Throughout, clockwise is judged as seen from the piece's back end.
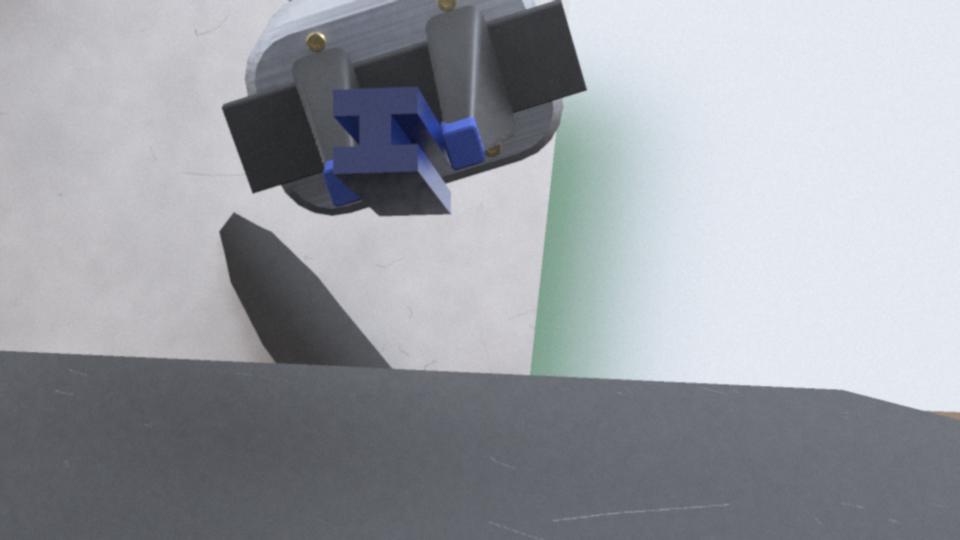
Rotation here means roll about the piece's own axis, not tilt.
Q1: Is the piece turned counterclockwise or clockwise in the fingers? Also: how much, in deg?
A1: counterclockwise, 16°
